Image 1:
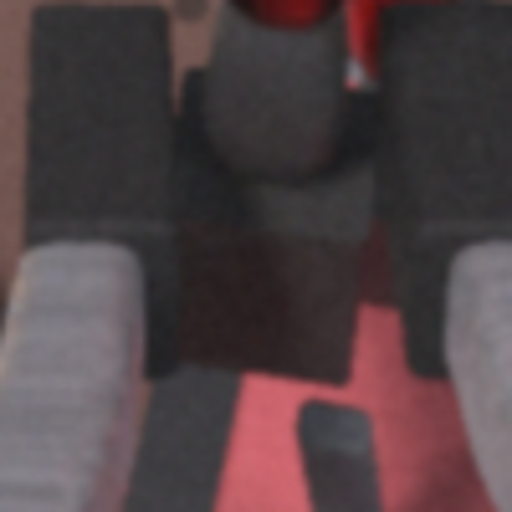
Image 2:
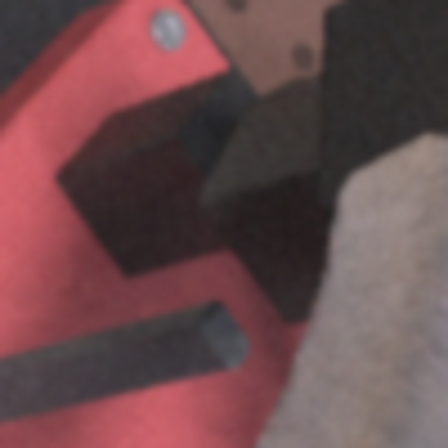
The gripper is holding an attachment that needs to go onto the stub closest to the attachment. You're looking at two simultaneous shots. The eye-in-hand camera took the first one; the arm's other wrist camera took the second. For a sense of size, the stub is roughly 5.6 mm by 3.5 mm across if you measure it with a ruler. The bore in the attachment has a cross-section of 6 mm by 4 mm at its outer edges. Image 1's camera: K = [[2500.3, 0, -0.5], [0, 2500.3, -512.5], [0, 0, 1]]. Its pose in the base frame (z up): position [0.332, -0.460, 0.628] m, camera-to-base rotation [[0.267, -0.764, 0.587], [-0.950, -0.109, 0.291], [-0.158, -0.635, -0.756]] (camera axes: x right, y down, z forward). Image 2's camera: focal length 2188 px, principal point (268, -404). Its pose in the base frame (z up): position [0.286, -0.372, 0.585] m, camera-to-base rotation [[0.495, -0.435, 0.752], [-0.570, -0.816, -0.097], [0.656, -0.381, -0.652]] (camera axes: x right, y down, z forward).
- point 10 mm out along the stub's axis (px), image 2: (311, 312)
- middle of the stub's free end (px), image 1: (332, 422)
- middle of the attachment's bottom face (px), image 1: (263, 302)
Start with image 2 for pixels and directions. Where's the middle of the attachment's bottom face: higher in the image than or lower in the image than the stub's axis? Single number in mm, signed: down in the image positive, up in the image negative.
-8.0
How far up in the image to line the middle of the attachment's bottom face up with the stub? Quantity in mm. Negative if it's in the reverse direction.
-8.0
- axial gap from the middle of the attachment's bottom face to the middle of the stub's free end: 5.4 mm
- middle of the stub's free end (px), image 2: (230, 332)
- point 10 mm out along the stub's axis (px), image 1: (324, 372)
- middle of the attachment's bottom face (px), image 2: (266, 217)
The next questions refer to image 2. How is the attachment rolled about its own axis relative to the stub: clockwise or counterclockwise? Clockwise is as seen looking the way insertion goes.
counterclockwise
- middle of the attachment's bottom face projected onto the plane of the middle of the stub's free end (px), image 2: (224, 230)
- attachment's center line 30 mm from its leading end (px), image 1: (278, 73)
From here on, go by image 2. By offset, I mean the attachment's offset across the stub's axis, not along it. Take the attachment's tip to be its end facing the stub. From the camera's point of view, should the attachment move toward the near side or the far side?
Toward the near side.
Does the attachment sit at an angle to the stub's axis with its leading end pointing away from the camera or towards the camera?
towards
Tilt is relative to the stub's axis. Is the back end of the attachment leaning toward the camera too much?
No
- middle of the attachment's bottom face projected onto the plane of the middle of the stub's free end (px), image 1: (268, 330)
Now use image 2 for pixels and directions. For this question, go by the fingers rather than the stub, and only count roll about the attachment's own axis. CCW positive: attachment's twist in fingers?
-9.3°
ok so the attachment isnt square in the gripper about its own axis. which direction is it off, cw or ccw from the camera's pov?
cw
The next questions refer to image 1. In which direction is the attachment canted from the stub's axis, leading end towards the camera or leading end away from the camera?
towards
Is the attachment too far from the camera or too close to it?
Too far from the camera, by 7.5 mm.
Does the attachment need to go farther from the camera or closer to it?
Closer to the camera, by 7.5 mm.
